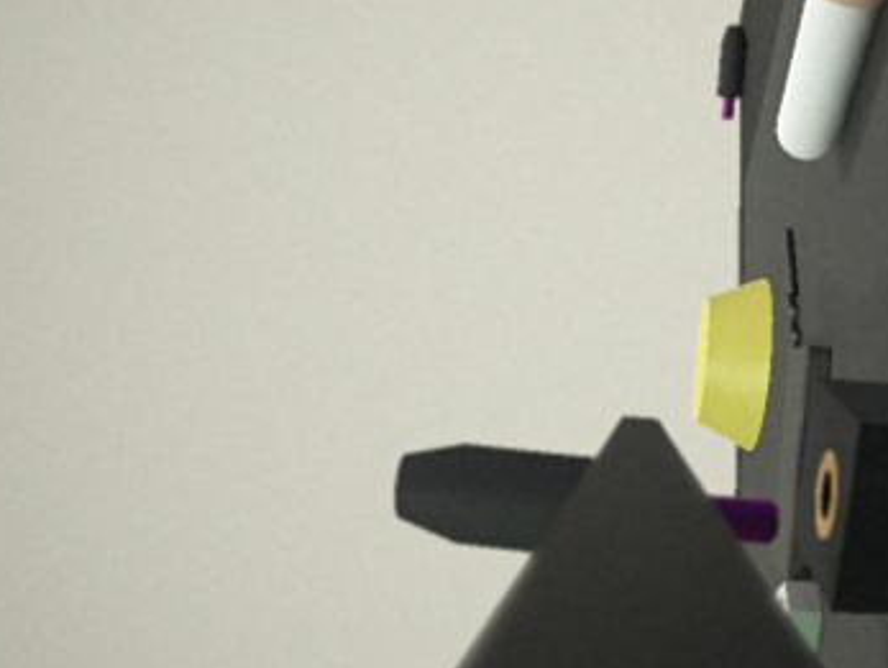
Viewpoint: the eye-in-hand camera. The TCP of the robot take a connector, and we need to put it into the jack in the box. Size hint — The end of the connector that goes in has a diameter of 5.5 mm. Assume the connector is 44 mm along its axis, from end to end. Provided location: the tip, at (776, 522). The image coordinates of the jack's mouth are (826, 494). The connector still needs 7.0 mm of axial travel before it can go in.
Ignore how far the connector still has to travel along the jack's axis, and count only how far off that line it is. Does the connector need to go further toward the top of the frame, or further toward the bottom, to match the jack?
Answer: Further toward the top
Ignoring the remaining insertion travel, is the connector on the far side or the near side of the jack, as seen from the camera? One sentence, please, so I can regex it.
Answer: It is on the near side.
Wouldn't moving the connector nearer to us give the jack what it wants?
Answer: No
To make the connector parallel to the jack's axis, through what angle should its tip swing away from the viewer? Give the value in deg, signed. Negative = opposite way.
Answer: 0.0
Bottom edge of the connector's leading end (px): (775, 538)
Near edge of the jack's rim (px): (832, 494)
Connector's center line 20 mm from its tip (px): (603, 508)
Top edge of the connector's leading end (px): (777, 506)
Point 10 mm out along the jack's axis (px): (746, 489)
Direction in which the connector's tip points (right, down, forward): [1.00, 0.09, 0.03]
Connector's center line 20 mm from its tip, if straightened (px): (603, 508)
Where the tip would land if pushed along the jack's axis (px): (835, 525)
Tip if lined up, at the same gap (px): (770, 491)
